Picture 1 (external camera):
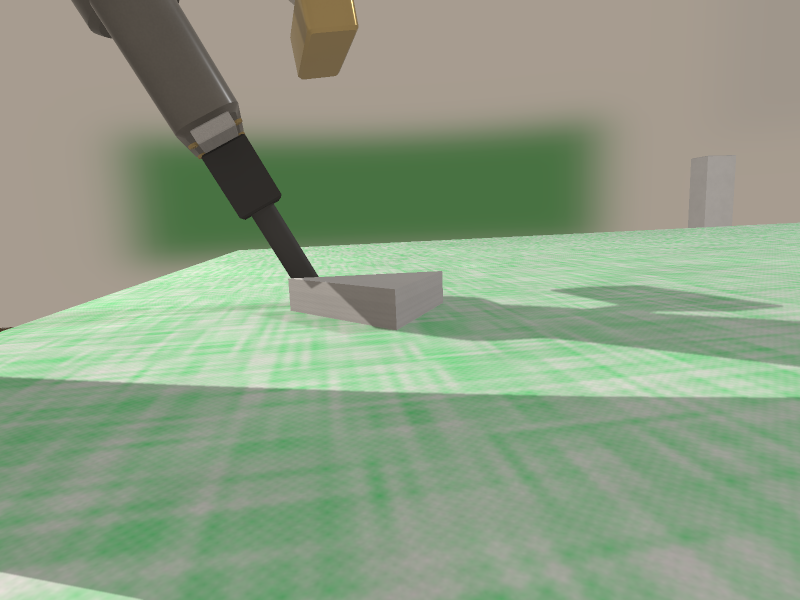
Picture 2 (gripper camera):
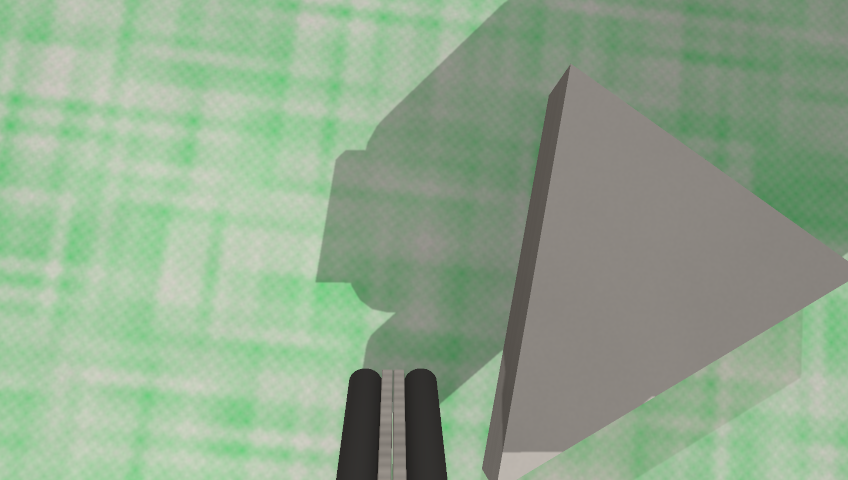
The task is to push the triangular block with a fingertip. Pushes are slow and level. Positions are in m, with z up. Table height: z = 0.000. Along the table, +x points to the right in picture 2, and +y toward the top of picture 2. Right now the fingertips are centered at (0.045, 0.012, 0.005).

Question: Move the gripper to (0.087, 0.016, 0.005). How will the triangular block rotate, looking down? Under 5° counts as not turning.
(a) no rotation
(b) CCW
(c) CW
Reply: b

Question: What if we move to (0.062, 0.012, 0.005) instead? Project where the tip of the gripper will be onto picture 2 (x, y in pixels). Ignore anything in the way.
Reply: (490, 397)
